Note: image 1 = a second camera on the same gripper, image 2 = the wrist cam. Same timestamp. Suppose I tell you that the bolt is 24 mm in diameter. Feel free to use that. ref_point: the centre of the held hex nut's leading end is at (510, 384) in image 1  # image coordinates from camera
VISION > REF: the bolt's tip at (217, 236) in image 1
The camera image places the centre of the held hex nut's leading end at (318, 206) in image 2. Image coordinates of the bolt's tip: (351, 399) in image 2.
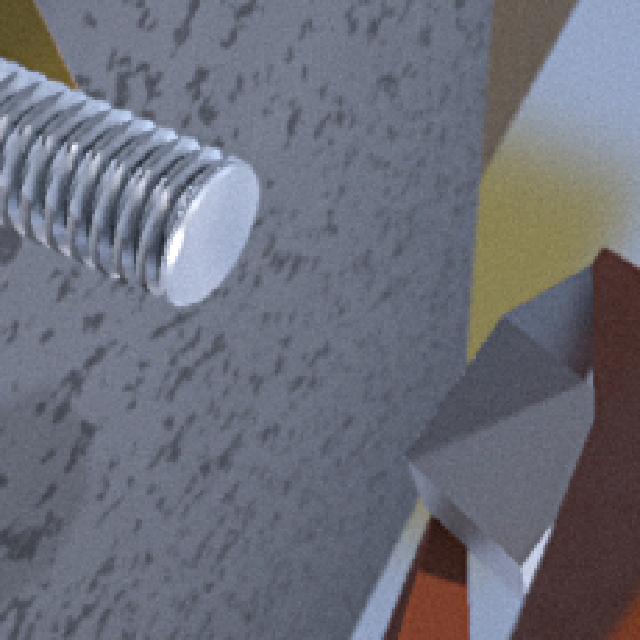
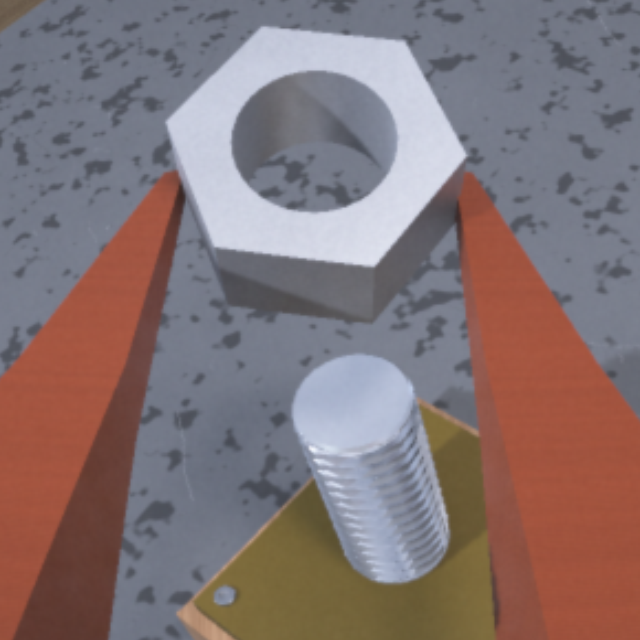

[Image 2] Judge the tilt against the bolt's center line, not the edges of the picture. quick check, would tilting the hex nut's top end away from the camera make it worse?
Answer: no
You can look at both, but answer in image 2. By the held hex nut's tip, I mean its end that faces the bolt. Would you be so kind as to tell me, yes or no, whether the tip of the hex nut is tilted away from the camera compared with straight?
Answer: Yes
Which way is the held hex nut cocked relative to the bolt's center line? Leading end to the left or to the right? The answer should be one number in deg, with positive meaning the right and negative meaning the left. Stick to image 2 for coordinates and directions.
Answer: -5.8
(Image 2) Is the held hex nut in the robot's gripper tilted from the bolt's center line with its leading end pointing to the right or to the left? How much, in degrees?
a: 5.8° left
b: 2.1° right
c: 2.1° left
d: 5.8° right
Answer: a
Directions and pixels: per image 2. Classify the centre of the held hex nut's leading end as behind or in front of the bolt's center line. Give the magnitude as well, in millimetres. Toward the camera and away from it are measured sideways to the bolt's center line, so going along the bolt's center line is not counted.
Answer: 2.0 mm behind
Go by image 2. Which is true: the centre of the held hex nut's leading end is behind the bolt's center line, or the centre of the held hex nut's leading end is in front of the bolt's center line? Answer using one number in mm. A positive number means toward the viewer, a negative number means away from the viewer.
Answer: -2.0
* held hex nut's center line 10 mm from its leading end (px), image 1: (562, 428)
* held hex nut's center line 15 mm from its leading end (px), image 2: (315, 158)
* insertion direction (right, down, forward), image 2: [0.18, 0.79, 0.59]
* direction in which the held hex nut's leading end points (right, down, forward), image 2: [0.00, 0.59, 0.81]
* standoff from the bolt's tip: 48.0 mm
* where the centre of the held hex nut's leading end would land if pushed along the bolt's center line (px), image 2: (370, 385)
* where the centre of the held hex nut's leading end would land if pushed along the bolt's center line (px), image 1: (220, 255)
